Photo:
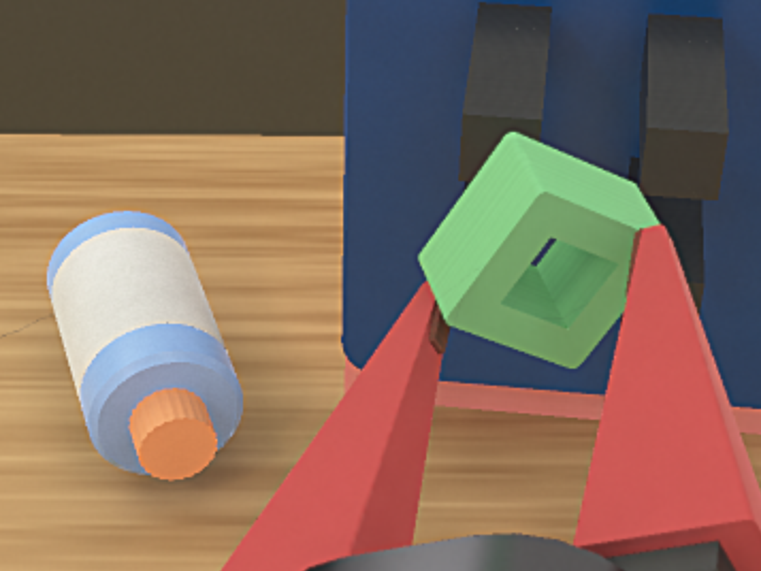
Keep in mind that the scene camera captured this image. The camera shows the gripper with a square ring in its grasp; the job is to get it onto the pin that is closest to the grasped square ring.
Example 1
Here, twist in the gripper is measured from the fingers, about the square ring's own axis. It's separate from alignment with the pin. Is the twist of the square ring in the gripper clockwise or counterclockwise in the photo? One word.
counterclockwise
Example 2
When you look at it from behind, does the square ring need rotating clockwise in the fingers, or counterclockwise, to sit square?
clockwise
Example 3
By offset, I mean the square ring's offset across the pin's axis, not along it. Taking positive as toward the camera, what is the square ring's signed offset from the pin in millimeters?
+1.8 mm
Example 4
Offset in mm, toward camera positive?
1.8 mm
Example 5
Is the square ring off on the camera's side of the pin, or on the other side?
the camera's side
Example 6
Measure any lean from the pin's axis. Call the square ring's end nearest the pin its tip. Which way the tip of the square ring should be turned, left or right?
It should be turned to the right.
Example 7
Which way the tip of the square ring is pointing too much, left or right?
It points too much to the left.
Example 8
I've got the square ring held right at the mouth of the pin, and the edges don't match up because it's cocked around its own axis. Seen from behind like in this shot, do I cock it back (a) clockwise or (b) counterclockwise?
b
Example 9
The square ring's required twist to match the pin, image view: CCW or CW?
CCW
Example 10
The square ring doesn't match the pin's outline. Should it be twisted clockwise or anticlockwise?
anticlockwise
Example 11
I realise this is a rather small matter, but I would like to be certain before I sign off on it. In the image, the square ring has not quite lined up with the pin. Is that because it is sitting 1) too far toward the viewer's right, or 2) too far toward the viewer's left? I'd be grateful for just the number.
1
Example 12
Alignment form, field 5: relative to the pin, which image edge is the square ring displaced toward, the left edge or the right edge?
Right edge
